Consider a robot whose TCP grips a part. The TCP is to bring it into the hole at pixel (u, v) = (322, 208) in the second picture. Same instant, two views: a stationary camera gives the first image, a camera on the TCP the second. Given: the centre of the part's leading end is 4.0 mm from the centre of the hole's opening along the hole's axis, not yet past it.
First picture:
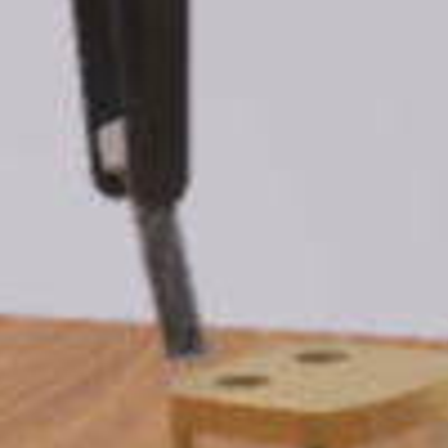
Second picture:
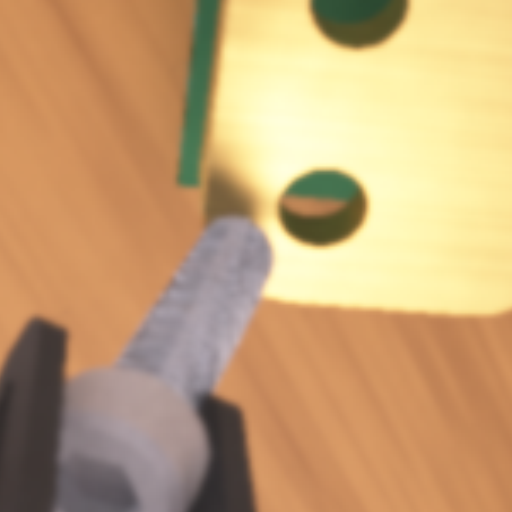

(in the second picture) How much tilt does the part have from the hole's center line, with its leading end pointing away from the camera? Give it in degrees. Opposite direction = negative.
+11

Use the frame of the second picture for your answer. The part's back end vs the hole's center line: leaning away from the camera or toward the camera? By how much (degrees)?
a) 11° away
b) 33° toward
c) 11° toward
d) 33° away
c

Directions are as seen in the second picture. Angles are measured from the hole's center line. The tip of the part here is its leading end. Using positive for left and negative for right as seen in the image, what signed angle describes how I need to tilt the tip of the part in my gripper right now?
15°

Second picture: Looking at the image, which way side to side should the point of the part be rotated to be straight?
Left
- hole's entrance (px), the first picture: (243, 381)
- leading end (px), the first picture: (188, 362)
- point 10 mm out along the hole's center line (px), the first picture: (240, 333)
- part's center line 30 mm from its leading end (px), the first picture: (156, 220)
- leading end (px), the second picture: (237, 253)
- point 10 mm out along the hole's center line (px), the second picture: (332, 253)
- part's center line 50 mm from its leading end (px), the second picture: (96, 491)
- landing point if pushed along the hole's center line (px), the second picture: (236, 236)
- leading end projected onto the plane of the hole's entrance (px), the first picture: (189, 381)

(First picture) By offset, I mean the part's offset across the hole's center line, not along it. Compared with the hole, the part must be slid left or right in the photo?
Right
